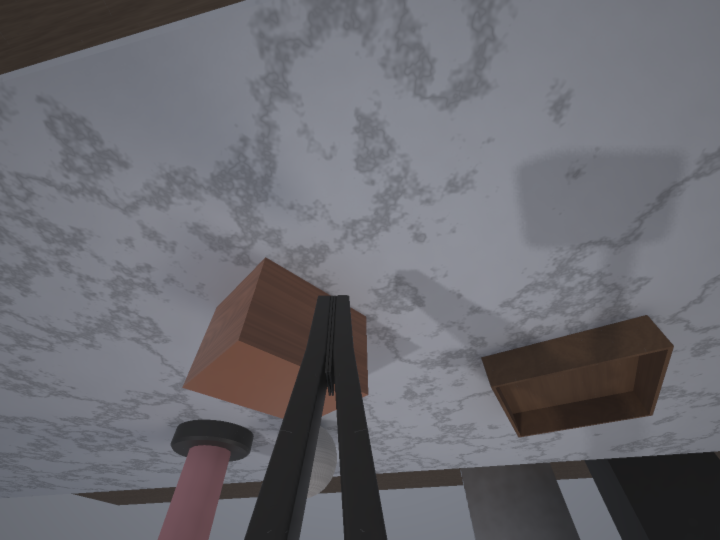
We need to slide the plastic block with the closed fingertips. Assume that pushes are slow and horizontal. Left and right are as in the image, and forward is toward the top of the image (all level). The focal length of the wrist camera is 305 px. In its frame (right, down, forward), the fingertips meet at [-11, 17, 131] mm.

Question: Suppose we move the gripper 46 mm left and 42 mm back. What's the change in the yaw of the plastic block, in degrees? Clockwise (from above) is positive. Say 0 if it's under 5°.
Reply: -28
